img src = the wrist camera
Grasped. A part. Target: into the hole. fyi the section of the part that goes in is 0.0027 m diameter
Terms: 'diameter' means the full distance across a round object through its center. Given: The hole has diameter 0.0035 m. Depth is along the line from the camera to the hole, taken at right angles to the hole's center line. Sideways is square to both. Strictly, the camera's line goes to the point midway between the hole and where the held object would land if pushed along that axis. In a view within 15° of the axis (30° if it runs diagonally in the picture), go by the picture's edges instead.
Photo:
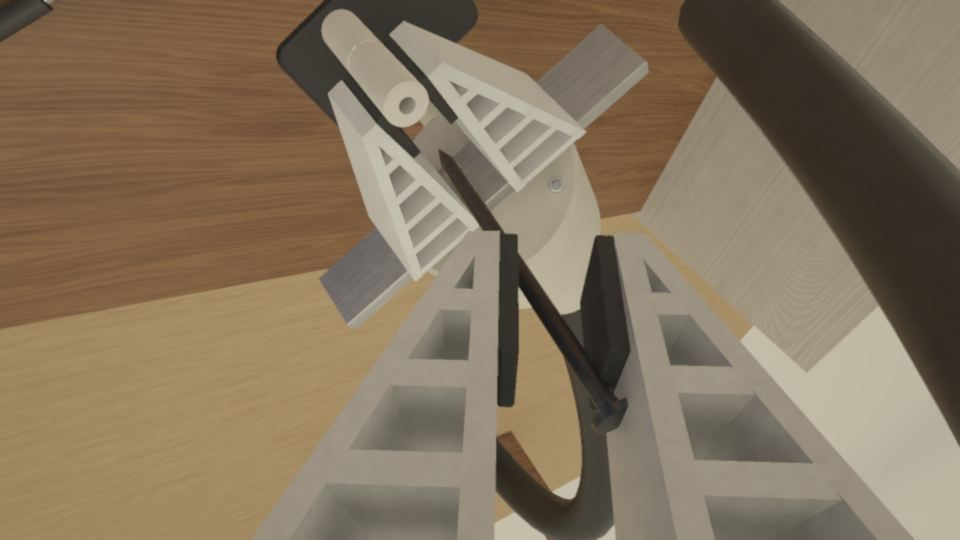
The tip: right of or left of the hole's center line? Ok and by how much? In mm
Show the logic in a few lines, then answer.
Tip at (439,149), hole at (407,105)
Gap along the axis ≈ 16.0 mm
Pushed straight in, it lands at (401,106)
Its miss has a component of 4.6 px left
Scale that way ≈ 5.34 px/mm
Offset = 4.6 / 5.34 = 0.9 mm
=> Left, 0.9 mm

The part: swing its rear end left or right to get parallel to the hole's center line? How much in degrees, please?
Right, 5°

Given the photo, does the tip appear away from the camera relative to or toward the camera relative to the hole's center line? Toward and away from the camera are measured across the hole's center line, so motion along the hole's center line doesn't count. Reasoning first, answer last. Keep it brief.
Tip at (439,149), hole at (407,105)
Gap along the axis ≈ 16.0 mm
Pushed straight in, it lands at (401,106)
Its miss has a component of 3.7 px toward the camera
Scale that way ≈ 4.52 px/mm
Offset = 3.7 / 4.52 = 0.8 mm
=> Toward
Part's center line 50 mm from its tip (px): (601,394)
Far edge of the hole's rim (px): (412,111)
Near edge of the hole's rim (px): (402,99)
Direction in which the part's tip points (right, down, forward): [-0.42, -0.70, 0.58]
